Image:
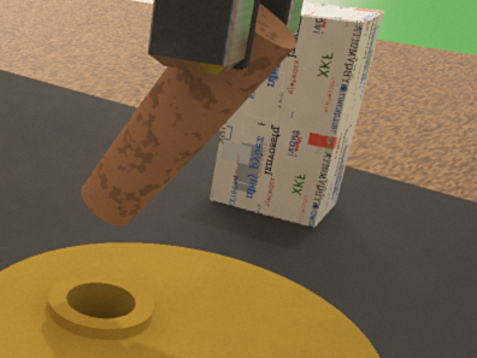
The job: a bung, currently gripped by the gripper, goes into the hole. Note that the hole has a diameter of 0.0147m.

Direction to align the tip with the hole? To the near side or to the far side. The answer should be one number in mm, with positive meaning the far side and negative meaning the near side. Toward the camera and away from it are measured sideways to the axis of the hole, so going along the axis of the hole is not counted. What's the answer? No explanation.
-1.8
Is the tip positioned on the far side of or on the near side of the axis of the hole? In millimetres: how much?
1.8 mm to the far side
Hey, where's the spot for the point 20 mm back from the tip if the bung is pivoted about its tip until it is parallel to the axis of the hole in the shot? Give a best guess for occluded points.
(116, 105)
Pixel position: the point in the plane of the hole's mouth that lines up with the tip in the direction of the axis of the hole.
(98, 295)
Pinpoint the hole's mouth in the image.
(100, 299)
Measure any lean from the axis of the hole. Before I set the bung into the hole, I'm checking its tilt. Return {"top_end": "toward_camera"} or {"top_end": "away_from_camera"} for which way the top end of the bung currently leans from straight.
{"top_end": "toward_camera"}
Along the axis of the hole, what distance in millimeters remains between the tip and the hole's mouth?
21.5 mm
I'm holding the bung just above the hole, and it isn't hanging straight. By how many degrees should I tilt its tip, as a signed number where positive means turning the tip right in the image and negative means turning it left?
29°
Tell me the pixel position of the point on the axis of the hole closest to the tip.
(109, 207)
